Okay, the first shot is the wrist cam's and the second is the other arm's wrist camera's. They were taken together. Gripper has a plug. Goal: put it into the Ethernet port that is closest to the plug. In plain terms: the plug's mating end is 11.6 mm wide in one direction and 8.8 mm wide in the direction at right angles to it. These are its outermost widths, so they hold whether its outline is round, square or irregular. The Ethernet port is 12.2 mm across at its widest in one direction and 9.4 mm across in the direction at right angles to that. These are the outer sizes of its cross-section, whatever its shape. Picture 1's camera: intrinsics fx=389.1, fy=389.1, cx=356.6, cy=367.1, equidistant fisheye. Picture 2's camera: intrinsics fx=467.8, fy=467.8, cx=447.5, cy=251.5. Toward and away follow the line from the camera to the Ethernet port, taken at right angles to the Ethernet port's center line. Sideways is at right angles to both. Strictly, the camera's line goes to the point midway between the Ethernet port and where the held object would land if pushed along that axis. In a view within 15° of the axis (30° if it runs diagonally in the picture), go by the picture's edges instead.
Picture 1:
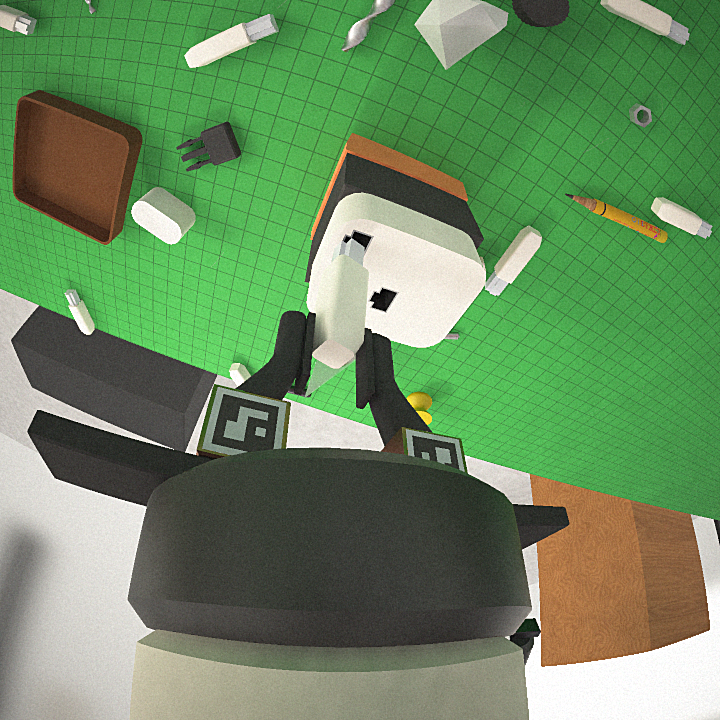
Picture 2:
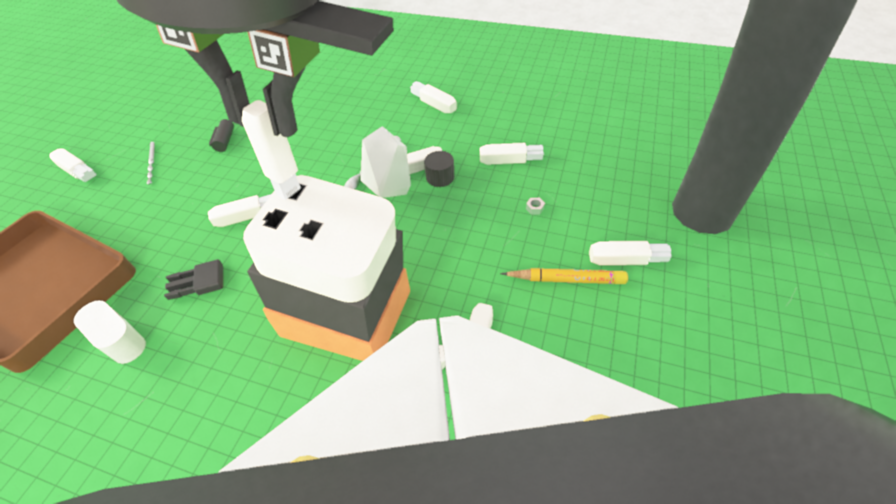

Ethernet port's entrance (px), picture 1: (357, 246)
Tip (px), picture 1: (349, 251)
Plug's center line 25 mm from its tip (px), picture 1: (343, 289)
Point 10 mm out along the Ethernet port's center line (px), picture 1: (357, 260)
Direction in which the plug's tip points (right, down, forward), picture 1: [0.07, -0.76, 0.65]
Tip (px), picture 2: (288, 191)
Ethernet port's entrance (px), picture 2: (295, 191)
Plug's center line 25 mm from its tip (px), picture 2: (276, 158)
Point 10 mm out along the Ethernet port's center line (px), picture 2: (292, 178)
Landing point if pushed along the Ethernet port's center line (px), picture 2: (289, 193)
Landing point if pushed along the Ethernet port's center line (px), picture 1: (349, 249)
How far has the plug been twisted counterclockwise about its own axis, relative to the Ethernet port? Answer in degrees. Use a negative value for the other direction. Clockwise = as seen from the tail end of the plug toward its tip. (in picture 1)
-18
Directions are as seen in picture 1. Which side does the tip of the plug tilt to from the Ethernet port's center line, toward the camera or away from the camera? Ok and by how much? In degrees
1° away
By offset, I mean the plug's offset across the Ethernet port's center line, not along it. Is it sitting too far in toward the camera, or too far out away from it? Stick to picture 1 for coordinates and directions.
Too far out away from it
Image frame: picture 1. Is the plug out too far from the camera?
Yes
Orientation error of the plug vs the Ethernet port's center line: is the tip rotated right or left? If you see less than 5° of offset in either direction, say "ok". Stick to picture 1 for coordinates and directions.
ok
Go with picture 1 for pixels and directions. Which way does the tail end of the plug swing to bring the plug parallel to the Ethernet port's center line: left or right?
Right
